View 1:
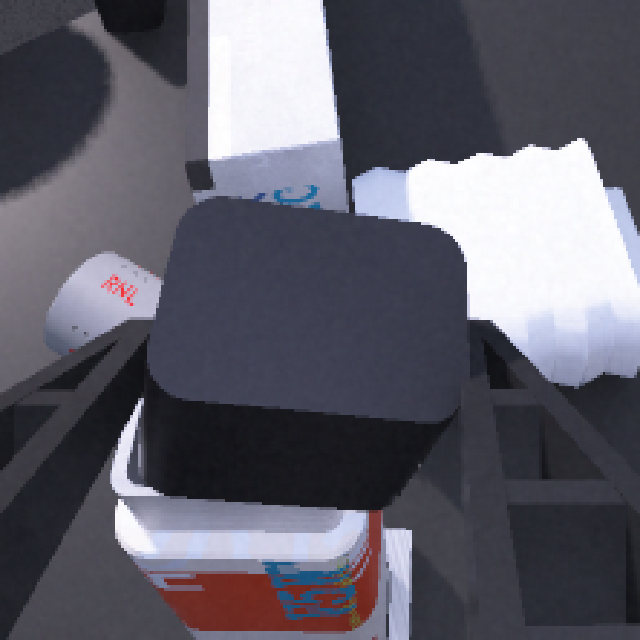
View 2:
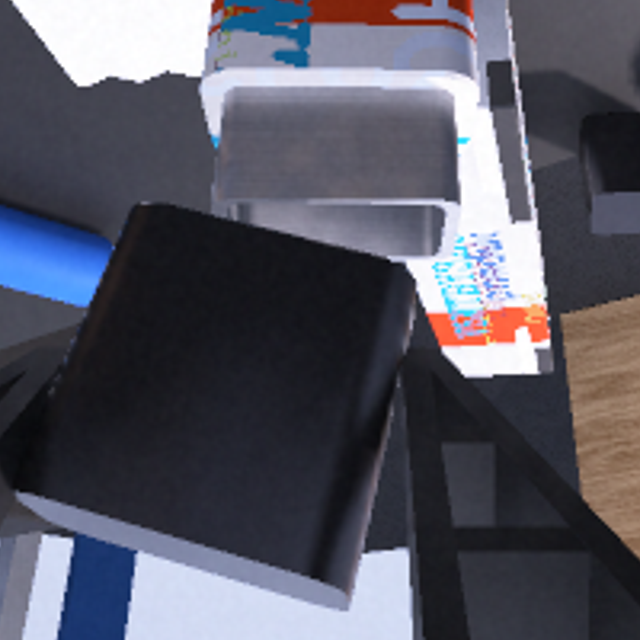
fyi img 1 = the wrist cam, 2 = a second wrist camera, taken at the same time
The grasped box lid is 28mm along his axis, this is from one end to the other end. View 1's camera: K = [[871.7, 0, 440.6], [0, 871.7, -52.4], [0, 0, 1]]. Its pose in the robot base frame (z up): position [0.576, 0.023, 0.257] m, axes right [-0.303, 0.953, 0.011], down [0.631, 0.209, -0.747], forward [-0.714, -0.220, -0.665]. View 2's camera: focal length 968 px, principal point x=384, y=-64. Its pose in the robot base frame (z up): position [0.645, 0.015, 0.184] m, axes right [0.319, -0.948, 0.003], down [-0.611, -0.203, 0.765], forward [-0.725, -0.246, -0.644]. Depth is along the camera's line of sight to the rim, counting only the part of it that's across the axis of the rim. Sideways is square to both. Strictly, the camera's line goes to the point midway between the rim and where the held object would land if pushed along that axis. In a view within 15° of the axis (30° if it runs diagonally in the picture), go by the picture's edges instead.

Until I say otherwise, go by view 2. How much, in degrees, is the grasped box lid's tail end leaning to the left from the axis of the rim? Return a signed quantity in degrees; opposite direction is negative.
14
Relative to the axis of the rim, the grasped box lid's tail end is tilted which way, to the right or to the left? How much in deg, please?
14 deg left
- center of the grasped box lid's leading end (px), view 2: x=276, y=266
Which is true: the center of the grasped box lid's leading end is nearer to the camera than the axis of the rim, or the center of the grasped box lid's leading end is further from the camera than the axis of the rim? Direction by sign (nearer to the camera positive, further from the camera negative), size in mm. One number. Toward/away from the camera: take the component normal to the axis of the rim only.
-0.7
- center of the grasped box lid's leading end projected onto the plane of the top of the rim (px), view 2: x=278, y=232
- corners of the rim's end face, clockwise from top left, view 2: x=207, y=198, x=463, y=200, x=451, y=261, x=224, y=259
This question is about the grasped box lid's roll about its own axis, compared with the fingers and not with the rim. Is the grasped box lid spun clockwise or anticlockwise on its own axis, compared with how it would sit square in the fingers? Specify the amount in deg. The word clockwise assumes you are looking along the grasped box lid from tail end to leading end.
0 deg
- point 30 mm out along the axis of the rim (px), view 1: x=190, y=308
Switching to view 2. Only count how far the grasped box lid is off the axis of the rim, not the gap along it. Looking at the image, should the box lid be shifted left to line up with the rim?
No
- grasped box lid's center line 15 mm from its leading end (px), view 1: x=301, y=355
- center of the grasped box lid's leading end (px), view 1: x=283, y=407
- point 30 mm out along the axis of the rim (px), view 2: x=328, y=541
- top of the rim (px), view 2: x=337, y=231
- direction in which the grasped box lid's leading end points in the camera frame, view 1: [-0.25, 0.72, 0.64]
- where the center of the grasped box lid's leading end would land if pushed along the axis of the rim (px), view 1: x=286, y=419
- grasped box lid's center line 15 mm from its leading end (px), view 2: x=230, y=408
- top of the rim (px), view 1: x=233, y=421
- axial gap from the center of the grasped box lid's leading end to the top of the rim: 3.9 mm
